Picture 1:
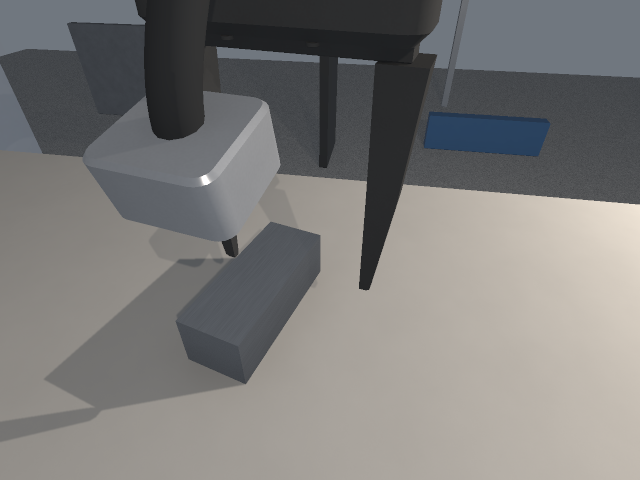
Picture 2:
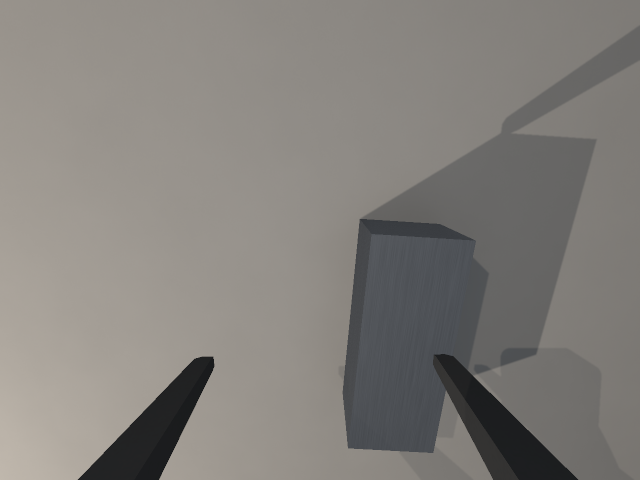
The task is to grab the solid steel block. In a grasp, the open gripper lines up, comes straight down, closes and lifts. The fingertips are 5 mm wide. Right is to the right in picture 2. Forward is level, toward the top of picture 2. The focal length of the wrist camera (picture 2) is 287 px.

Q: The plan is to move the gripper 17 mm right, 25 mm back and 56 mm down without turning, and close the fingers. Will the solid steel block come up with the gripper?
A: No

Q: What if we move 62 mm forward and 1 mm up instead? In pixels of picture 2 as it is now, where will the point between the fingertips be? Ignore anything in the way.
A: (323, 183)

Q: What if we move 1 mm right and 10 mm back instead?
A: (326, 383)

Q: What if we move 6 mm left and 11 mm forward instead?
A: (306, 332)
